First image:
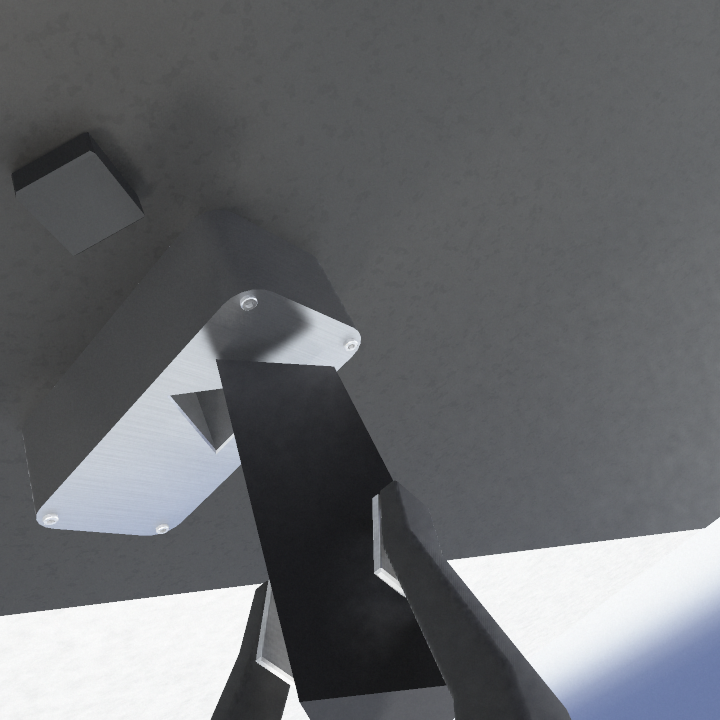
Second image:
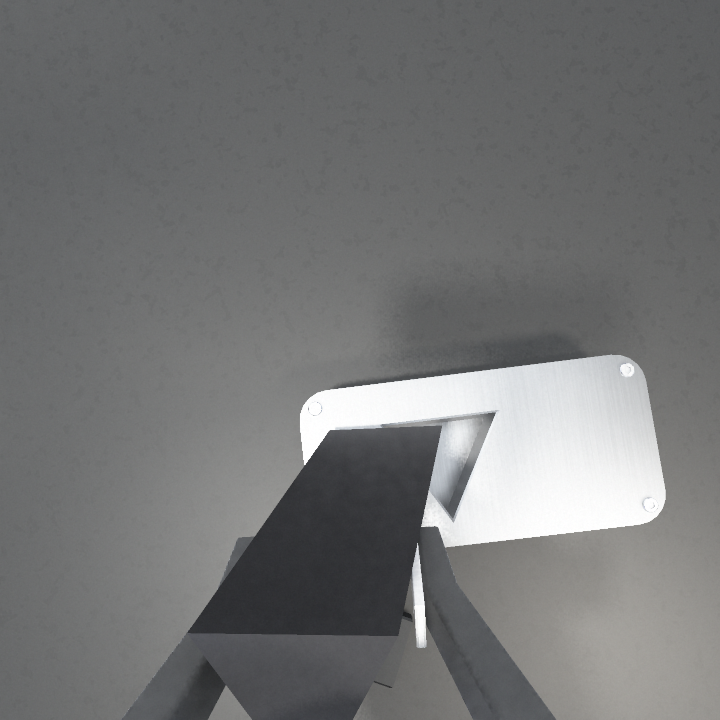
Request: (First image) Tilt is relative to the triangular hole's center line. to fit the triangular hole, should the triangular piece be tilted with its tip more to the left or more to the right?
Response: left
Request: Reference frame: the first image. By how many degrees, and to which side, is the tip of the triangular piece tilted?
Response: 3° to the right
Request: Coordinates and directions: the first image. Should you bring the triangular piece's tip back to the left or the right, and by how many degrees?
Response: The left, 3°
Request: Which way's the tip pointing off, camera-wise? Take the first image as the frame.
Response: Away from the camera.
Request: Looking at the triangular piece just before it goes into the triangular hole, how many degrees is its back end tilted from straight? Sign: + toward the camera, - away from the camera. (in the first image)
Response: +21°
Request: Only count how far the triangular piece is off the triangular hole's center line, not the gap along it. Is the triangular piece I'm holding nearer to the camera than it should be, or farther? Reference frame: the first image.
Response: It's nearer than it should be.
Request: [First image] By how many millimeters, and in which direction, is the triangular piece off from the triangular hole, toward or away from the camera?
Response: 10.7 mm toward the camera
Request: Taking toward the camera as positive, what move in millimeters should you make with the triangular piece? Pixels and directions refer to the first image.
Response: -10.7 mm
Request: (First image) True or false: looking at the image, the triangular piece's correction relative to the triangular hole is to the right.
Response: False
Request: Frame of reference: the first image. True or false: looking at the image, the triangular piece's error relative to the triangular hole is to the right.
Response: True
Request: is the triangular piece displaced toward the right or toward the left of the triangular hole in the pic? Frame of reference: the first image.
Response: toward the right
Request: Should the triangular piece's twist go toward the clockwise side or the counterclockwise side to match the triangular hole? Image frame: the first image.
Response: counterclockwise
